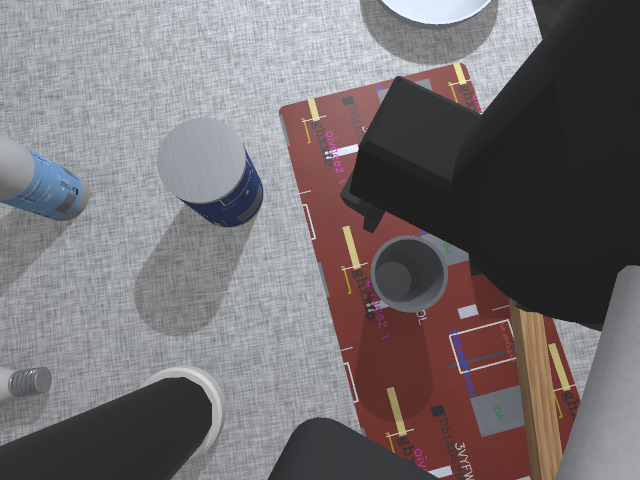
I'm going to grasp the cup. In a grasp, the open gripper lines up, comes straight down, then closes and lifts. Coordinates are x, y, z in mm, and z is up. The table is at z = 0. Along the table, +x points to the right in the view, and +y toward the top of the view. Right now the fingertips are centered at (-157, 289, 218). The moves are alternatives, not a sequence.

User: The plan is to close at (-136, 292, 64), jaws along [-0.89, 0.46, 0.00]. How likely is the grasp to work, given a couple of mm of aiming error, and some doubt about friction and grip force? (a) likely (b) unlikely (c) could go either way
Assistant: b

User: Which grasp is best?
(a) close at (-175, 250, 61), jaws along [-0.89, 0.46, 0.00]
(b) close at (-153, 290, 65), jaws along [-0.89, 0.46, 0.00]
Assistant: (b)

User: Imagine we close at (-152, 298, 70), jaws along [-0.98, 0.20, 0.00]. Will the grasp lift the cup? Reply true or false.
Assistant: true

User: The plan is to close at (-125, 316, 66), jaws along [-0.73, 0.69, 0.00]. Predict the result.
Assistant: It slips out as the fingers close.

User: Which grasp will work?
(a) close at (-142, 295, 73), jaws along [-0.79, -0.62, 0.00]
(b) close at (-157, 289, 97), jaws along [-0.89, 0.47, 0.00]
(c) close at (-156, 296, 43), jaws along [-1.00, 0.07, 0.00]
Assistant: (c)

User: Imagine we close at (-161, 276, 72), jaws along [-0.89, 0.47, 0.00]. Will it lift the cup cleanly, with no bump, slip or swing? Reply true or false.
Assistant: true
